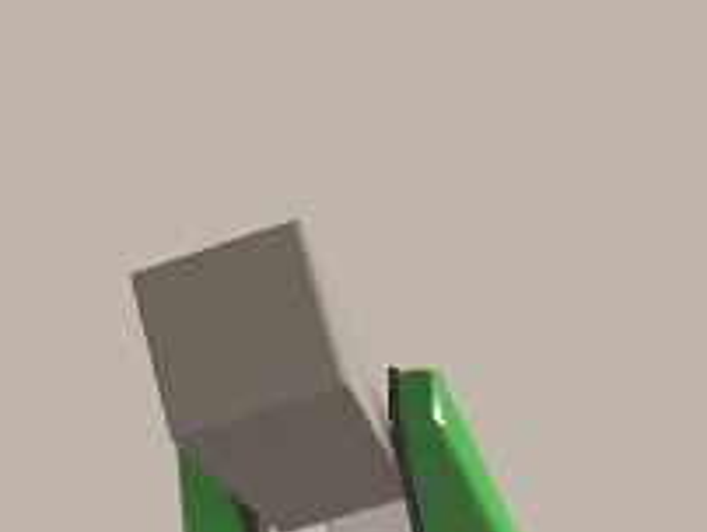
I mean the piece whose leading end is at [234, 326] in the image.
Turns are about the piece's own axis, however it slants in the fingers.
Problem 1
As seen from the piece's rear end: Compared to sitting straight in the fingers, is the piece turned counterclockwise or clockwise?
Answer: clockwise

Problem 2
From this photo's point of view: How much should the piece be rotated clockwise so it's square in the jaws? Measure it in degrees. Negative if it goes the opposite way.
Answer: +12

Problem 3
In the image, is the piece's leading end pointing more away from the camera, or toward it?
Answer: toward
